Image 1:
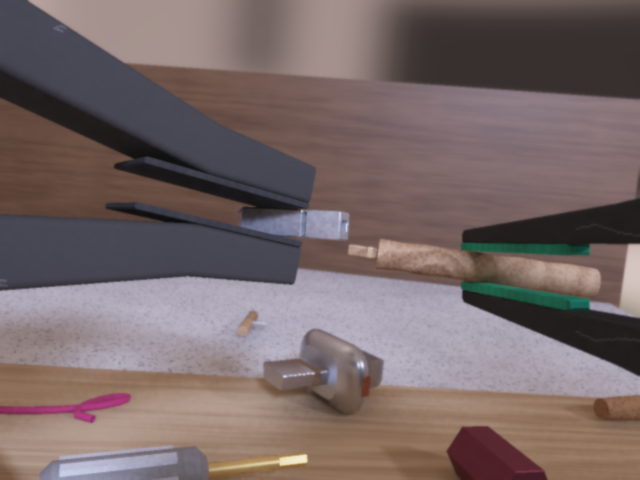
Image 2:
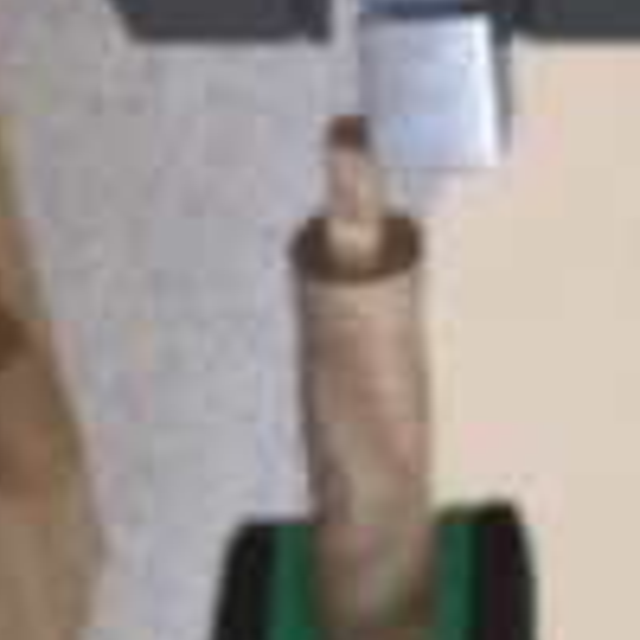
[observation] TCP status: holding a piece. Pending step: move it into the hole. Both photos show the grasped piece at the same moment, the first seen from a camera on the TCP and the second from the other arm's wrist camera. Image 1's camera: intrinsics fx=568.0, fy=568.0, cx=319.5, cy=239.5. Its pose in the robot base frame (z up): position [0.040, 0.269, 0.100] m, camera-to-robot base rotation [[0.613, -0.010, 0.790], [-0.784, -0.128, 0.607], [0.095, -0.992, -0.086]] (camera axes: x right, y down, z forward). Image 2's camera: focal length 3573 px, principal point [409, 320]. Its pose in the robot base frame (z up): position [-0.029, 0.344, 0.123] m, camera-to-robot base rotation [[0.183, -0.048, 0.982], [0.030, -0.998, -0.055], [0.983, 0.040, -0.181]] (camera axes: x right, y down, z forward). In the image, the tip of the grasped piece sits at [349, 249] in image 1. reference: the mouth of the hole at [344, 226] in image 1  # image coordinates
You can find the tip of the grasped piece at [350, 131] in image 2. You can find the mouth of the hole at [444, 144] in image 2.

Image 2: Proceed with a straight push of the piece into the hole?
Not yet. Swing the piece's tail end 2 degrees right and 11 degrees towards the camera, pivoting on its tip. Move the piece 5 mm right and 5 mm towards the camera. Then guide it straight in.
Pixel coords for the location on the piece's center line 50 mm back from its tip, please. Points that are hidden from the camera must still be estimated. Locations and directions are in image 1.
[569, 280]
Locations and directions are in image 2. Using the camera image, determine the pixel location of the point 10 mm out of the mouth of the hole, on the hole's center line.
[461, 329]
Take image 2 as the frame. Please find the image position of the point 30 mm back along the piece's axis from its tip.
[375, 595]
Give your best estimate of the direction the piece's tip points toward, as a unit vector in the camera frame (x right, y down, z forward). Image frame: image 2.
[-0.04, -0.83, -0.56]
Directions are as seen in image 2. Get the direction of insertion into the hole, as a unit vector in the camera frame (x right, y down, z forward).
[-0.09, -0.92, -0.39]
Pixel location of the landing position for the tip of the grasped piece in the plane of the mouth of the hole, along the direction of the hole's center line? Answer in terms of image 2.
[349, 122]
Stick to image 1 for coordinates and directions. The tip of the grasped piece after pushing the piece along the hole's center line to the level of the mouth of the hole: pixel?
[347, 249]
